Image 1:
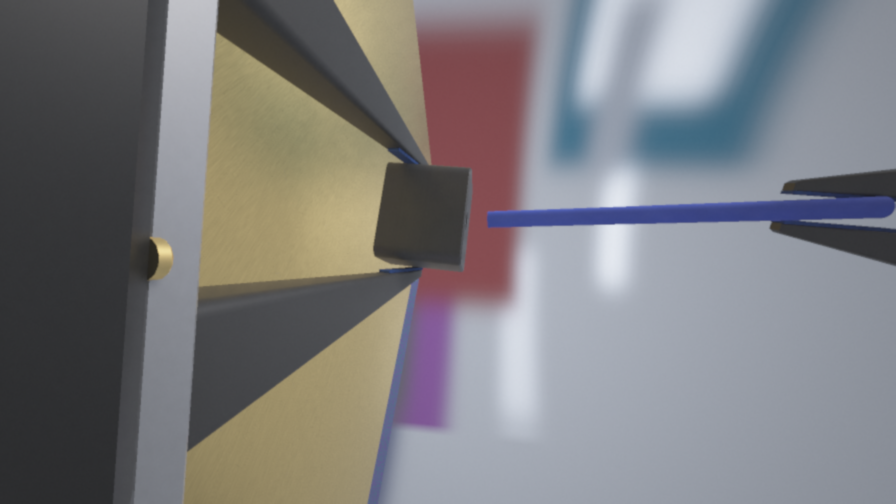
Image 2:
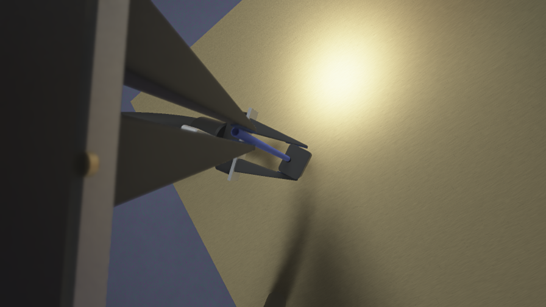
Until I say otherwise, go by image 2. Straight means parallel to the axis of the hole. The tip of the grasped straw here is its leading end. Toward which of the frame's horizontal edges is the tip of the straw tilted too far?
Toward the bottom edge
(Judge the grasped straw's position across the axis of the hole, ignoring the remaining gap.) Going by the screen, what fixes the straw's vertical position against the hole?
Bring it lower
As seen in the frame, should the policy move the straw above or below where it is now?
Below
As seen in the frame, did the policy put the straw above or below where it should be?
Above
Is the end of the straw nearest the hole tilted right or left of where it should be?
right
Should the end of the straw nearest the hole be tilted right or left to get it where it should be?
left
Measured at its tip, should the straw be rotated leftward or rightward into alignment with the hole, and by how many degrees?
Leftward, 6°
